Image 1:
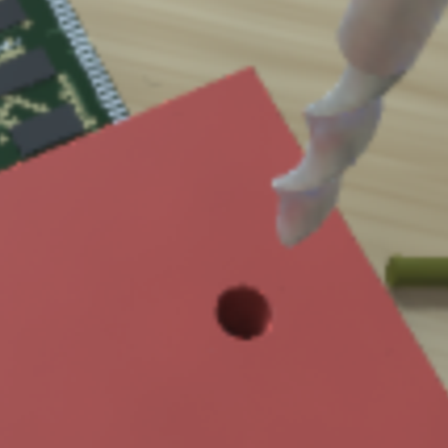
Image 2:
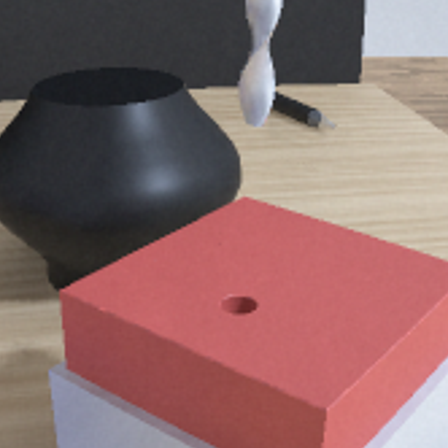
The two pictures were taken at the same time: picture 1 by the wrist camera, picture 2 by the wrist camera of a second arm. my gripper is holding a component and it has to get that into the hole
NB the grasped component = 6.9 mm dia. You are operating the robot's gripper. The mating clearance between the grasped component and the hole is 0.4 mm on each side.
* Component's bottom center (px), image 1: (291, 218)
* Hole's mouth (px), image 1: (244, 312)
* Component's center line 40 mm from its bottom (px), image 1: (378, 41)
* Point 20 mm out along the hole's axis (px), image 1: (278, 262)
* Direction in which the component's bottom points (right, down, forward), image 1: [0.07, 0.29, 0.96]
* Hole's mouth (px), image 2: (238, 304)
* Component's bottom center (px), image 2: (253, 122)
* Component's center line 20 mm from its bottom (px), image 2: (262, 19)
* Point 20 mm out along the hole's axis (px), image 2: (241, 216)
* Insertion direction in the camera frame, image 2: [0.00, 0.87, 0.50]
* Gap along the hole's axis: 38.4 mm
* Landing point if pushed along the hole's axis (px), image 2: (247, 297)
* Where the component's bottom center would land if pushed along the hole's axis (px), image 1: (223, 323)
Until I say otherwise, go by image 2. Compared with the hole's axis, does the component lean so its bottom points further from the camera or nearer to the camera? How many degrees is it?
Nearer, 2 deg
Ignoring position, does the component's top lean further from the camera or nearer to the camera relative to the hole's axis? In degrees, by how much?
Further, 2 deg
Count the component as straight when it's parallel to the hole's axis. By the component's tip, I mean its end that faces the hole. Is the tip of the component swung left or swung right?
It's swung left.
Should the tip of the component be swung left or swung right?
It should be swung right.
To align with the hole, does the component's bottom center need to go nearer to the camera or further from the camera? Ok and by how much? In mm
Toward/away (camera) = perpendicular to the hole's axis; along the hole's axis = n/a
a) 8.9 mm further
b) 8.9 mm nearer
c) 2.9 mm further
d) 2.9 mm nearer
d
